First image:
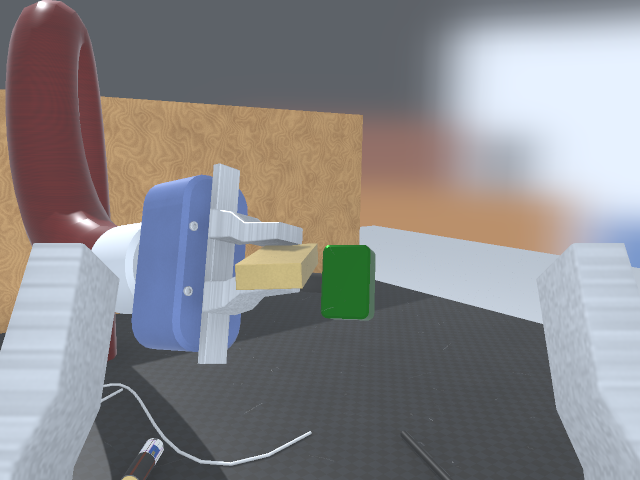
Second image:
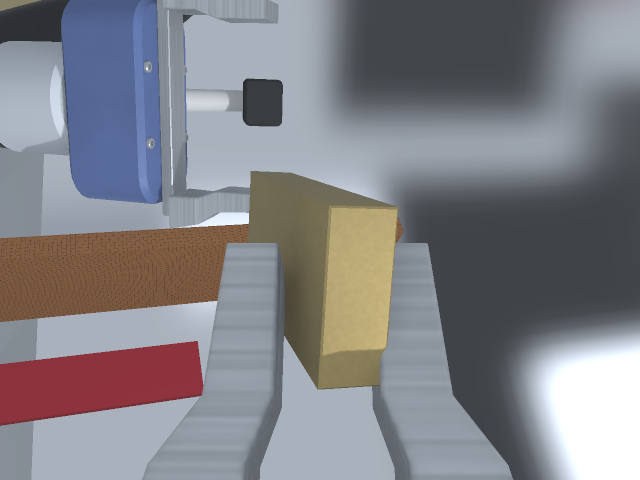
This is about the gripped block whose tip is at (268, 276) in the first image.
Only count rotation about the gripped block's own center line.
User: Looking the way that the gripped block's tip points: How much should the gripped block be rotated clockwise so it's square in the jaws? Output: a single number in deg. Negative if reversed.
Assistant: -4

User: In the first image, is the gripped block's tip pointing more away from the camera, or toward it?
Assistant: Toward

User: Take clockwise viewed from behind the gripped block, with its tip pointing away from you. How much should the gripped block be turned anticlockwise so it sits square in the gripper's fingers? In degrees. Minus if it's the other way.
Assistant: 4

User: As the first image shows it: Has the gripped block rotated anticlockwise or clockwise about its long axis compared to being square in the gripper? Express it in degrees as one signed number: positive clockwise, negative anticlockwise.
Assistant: -4
